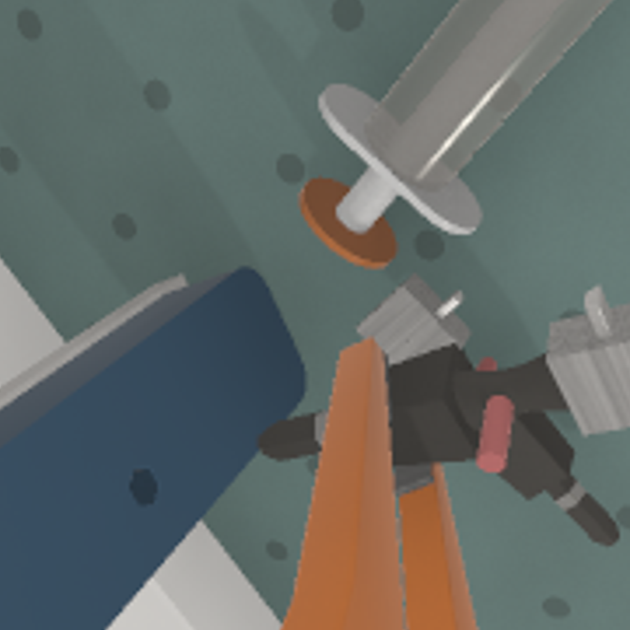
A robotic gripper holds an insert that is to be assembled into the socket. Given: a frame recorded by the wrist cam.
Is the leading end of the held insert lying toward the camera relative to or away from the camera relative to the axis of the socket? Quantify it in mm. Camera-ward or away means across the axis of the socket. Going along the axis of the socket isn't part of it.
away, 5 mm
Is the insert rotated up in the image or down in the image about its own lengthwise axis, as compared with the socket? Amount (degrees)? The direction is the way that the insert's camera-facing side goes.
Can't tell exactly from this view: somewhere between 13 deg down and 42 deg down. I'd look again from closer, or from another side.
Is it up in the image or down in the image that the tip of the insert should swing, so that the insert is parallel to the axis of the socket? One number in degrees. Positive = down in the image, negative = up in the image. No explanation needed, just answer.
0
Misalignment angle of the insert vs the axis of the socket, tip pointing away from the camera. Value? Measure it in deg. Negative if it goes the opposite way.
0
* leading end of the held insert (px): (263, 444)
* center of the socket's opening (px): (144, 486)
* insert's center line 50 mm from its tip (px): (605, 371)
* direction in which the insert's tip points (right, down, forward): [-0.85, 0.21, 0.49]
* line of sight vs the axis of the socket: 46 deg
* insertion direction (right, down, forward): [-0.85, 0.21, 0.49]
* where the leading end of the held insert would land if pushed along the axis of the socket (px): (164, 465)
